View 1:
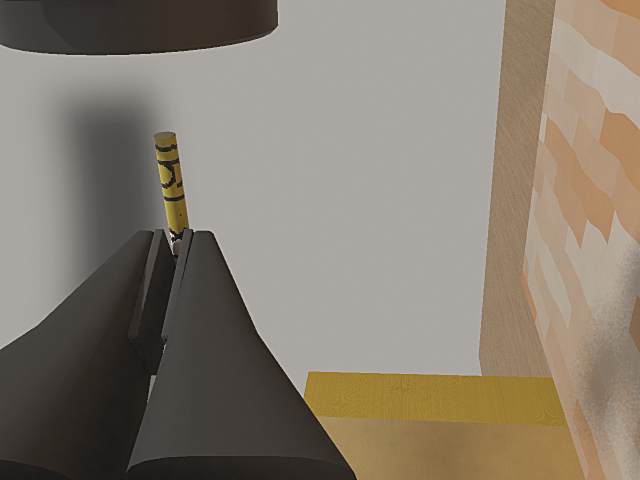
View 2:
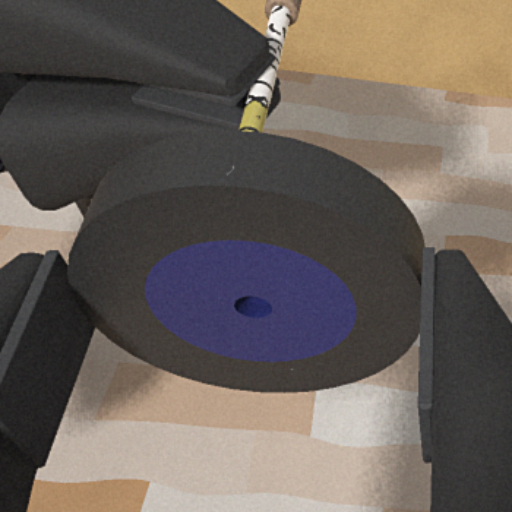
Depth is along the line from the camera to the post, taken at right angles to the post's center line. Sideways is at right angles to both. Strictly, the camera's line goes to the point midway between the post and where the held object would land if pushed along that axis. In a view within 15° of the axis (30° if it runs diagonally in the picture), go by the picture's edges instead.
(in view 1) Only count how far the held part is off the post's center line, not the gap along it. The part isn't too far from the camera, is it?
Yes, it is.

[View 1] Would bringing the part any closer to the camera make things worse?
No
